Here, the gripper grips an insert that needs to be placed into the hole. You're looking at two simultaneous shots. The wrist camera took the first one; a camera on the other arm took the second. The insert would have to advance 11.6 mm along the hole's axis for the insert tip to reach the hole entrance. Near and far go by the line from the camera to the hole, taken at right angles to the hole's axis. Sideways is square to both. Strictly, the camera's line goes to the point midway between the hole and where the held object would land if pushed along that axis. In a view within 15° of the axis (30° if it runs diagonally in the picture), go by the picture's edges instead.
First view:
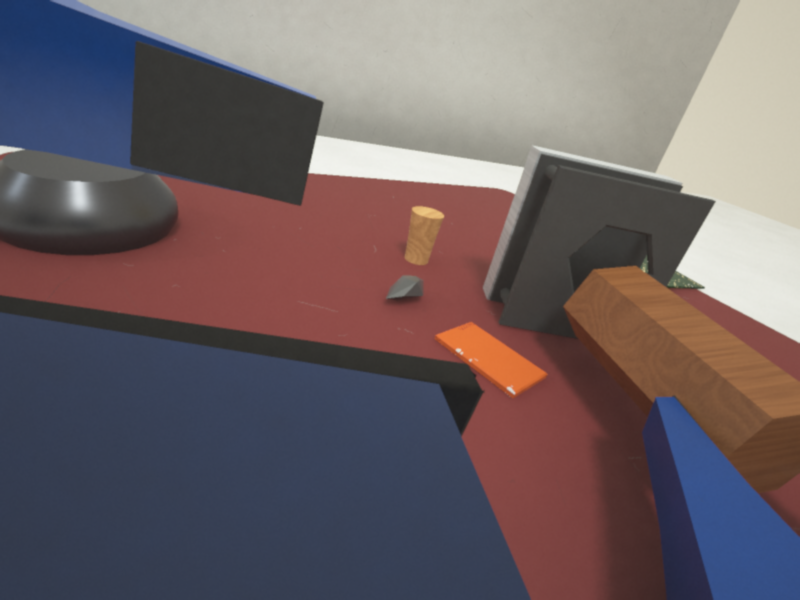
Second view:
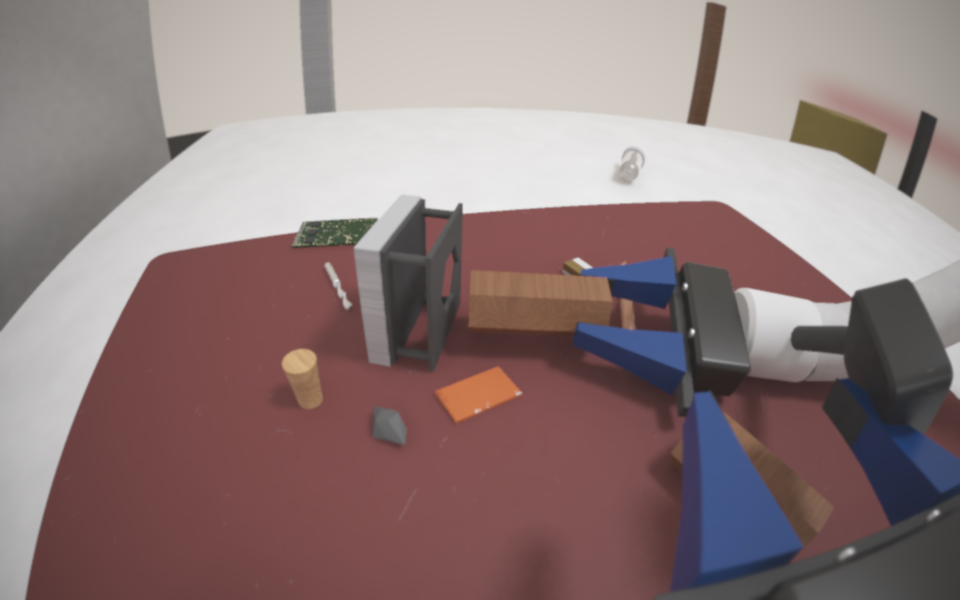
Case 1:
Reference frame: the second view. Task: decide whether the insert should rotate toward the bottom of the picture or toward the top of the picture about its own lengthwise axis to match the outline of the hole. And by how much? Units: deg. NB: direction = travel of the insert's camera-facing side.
12° up
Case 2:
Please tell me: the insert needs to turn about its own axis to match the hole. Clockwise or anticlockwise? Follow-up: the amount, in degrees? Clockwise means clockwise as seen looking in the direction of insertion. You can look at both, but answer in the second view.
12° clockwise
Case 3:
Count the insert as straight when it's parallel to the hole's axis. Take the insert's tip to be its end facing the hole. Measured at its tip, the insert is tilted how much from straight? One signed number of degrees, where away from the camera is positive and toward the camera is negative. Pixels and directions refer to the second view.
-9°
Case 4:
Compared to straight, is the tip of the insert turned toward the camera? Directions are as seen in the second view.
Yes
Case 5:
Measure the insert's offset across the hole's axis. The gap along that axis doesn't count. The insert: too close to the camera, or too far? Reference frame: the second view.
Too far
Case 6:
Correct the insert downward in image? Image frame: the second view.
No
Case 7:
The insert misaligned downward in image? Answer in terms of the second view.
Yes
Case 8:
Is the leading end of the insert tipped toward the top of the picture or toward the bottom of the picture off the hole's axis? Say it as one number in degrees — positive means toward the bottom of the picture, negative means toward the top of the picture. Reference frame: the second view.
6
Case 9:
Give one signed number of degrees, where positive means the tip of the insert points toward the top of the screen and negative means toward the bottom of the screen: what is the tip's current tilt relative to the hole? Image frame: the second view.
-6
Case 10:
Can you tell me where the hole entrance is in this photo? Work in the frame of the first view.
[610, 267]
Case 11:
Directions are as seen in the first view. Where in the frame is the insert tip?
[604, 302]
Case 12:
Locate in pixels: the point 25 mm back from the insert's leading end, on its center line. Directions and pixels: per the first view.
[646, 340]
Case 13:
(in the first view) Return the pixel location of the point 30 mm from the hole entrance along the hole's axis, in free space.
[648, 304]
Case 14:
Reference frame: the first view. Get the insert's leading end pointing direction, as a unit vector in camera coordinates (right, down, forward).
[-0.18, -0.52, 0.84]
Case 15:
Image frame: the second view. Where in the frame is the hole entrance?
[450, 279]
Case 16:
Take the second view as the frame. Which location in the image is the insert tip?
[469, 301]
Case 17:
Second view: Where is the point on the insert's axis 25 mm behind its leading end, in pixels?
[516, 303]
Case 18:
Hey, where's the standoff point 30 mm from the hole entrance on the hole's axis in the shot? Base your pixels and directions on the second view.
[506, 287]
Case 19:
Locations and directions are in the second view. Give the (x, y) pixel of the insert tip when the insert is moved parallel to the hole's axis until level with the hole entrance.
[449, 298]
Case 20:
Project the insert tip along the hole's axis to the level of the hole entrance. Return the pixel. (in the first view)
[593, 288]
